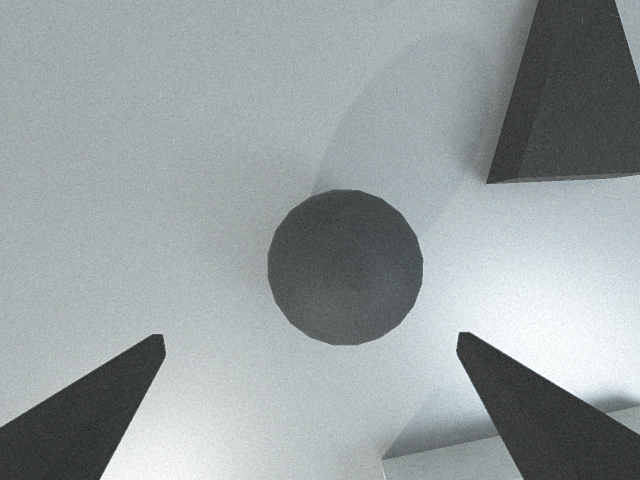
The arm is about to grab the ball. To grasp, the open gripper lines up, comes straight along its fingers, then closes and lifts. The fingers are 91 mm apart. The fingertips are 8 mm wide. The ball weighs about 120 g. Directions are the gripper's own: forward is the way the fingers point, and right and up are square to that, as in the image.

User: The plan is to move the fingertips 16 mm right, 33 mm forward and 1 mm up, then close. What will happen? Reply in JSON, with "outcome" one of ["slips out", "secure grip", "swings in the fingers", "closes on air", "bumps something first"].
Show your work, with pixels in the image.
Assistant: Open fingertips: [237, 291] and [466, 290]
Their height above the table: 65 mm
Way in: clear.
The fingers overlap it by 7 mm from their tips.
They meet a corner or a slope.
That's too steep for friction to hold.
Answer: {"outcome": "slips out"}
